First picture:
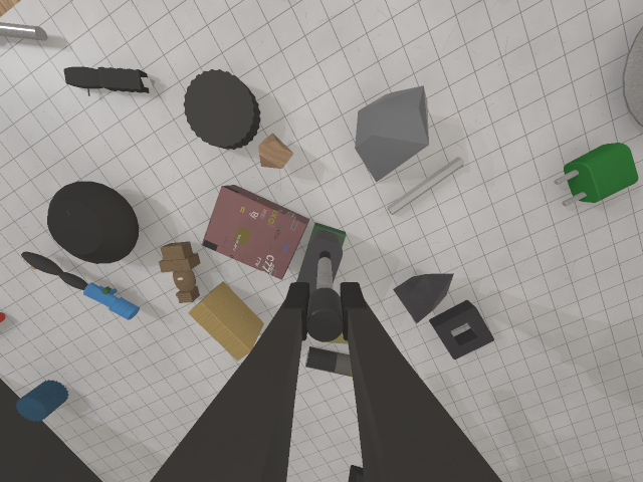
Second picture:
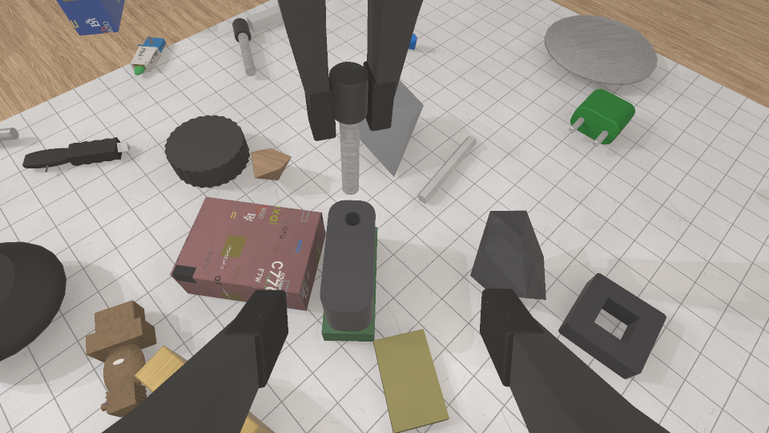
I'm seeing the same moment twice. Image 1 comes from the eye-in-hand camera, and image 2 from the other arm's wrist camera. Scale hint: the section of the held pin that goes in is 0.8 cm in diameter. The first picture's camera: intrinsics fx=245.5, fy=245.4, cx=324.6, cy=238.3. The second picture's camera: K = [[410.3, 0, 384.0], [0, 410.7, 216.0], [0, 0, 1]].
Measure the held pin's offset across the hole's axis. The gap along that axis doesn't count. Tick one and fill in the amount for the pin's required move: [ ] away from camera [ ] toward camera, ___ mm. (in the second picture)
Toward camera, 3 mm
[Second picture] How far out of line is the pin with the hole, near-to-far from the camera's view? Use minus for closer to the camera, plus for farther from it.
+3 mm
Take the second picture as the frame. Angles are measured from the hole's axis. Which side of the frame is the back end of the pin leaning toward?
Right
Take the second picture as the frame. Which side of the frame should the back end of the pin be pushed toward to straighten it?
Left
